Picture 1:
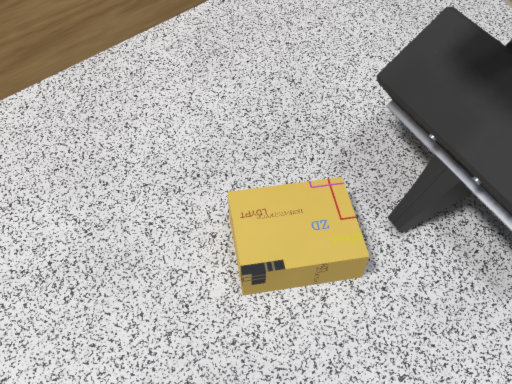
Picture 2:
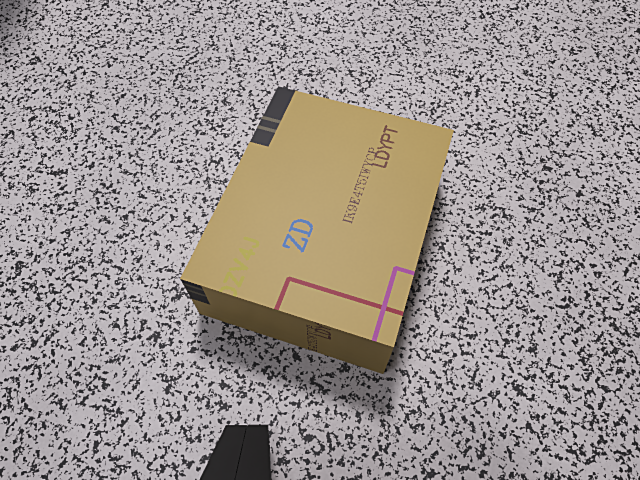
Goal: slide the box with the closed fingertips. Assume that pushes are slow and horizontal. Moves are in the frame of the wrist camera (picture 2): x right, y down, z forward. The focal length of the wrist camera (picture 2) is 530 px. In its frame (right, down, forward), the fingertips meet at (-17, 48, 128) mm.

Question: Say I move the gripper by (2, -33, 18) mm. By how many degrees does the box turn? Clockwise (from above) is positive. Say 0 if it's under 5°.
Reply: 7

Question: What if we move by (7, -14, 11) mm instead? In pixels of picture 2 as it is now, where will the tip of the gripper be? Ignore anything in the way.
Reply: (279, 370)
